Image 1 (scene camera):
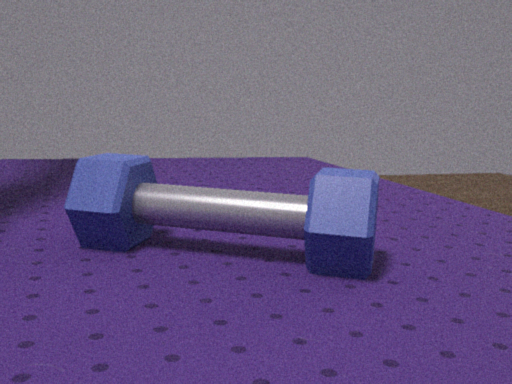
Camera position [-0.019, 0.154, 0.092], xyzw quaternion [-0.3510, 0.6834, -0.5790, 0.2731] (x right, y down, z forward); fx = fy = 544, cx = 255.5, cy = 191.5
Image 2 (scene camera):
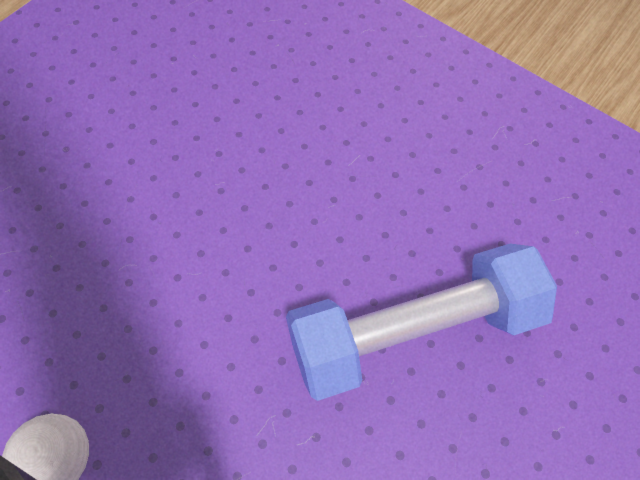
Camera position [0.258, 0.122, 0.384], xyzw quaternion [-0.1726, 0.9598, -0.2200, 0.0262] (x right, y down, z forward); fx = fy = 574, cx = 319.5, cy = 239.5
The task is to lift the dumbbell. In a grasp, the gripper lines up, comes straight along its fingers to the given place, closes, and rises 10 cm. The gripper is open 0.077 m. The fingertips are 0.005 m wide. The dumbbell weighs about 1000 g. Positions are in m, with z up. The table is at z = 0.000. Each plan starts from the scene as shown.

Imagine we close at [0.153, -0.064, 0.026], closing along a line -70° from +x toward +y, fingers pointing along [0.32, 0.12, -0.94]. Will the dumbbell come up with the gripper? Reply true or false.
false

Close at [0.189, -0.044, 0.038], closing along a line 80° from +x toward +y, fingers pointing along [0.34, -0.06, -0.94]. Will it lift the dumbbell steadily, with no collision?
No.
